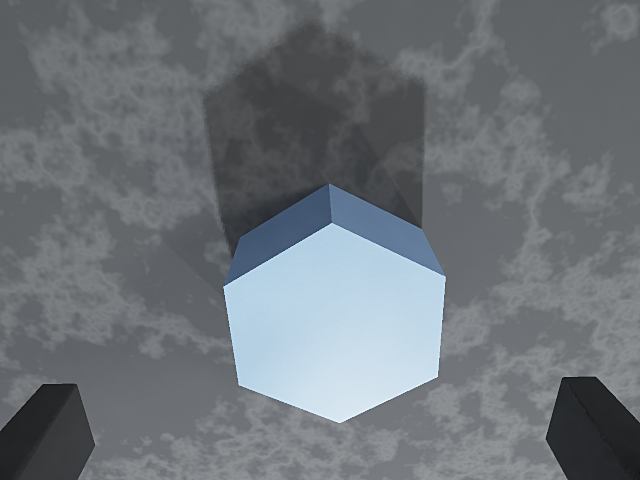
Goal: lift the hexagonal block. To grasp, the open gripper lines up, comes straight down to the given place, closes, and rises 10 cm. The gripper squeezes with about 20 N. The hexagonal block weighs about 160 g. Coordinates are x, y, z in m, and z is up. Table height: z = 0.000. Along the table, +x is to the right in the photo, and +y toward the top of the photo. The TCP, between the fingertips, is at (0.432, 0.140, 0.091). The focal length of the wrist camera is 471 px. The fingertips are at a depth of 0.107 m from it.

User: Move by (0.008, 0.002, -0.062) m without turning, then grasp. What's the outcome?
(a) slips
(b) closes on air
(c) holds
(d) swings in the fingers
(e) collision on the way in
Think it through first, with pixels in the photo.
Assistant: Open fingertips: (188, 272) and (495, 268)
Their height above the table: 0.029 m
Way in: clear.
The fingers overlap it by 0.009 m from their tips.
Width at the pads: 0.072 m
Once gripped, the pads press on it head-on.
Weight: about 160 g
Center of mass: (334, 303), 0.020 m horizontally from the middle of where it's gripped
The pads can hold that.
Answer: c

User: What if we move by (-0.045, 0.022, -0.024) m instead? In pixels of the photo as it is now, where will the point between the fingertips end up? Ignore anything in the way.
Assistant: (142, 278)

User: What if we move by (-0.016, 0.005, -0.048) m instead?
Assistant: (266, 285)
